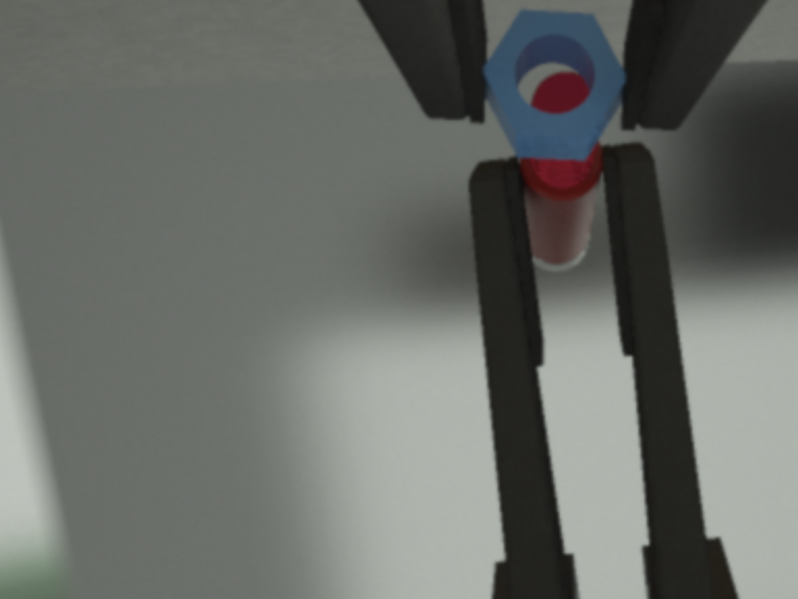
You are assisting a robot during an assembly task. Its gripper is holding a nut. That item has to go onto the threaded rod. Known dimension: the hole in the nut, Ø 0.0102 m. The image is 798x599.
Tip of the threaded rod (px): (566, 105)
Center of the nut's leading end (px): (553, 100)
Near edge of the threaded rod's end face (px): (564, 140)
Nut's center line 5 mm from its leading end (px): (554, 85)
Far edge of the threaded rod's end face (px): (568, 70)
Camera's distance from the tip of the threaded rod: 14.7 cm
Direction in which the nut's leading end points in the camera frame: [-0.05, 0.01, 1.00]
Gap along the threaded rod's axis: 1.5 mm
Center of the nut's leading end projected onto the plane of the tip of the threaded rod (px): (553, 105)

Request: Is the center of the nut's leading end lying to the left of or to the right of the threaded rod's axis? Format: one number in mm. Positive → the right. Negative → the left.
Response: -1.8

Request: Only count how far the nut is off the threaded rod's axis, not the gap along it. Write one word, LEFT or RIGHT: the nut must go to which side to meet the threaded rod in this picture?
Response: RIGHT

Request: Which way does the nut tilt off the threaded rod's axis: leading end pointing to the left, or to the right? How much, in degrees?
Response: 0.4 degrees left

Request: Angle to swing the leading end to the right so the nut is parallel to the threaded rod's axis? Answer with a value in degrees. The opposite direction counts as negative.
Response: 0.4
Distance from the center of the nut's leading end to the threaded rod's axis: 1.8 mm
